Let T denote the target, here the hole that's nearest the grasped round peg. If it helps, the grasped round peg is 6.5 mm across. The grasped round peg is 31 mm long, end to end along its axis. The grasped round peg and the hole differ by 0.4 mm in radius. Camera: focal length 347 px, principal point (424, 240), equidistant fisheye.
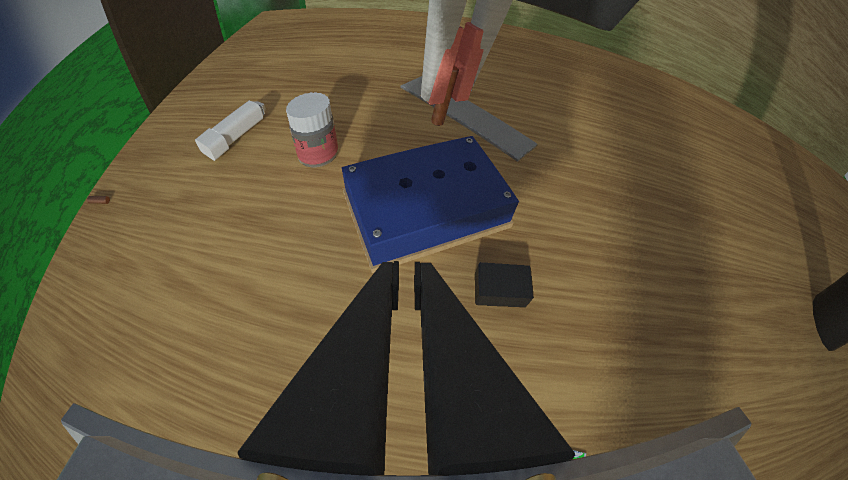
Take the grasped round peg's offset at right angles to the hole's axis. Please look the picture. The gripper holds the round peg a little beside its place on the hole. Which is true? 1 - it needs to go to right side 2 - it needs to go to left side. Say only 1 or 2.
1

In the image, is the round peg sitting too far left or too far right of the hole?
Left

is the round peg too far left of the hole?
yes

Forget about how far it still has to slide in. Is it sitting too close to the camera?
Yes

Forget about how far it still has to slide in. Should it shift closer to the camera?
No

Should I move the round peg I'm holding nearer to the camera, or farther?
I should move it farther.

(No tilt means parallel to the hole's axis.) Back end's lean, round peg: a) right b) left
a

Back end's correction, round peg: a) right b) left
b
